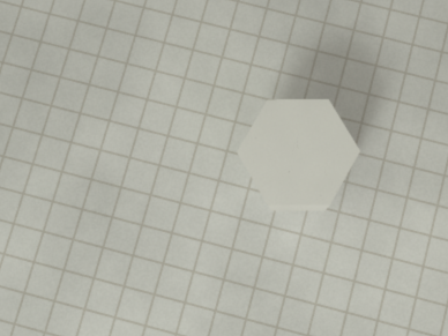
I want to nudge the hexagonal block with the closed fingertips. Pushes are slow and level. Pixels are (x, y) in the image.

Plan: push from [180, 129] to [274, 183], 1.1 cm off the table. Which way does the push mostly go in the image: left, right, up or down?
right

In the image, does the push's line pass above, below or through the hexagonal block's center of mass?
Below it

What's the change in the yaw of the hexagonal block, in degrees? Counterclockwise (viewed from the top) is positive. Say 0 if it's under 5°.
30
